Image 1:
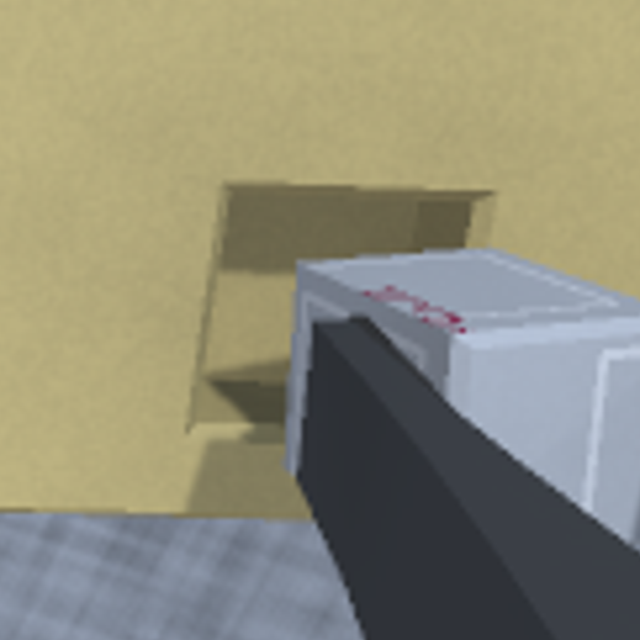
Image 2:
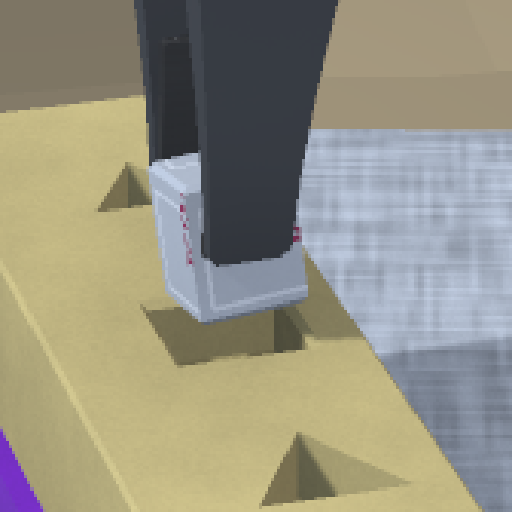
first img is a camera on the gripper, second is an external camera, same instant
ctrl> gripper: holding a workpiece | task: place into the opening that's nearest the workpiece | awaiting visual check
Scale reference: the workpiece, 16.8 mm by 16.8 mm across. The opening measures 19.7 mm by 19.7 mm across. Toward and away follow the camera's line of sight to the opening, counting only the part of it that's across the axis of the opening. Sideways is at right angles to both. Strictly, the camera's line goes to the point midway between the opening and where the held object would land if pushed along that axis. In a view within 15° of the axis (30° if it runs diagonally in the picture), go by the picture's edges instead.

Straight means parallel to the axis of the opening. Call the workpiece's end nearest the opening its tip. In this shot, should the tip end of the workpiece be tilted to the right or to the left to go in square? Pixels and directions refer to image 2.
It should be tilted to the left.
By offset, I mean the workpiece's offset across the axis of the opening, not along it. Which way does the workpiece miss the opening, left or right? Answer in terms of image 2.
right
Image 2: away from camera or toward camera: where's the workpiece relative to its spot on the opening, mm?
away from camera, 4 mm
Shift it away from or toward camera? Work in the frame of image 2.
Toward
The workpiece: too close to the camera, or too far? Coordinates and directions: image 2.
Too far
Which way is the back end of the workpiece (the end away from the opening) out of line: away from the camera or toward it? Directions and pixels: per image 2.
Away from the camera
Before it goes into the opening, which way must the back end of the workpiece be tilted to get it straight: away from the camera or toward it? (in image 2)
The back end must be tilted 8° toward the camera.
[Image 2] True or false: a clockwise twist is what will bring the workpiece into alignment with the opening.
True
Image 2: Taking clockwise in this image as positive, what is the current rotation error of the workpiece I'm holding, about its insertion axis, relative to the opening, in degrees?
-4°
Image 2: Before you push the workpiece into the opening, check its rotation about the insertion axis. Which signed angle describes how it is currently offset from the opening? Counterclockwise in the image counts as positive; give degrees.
+4°
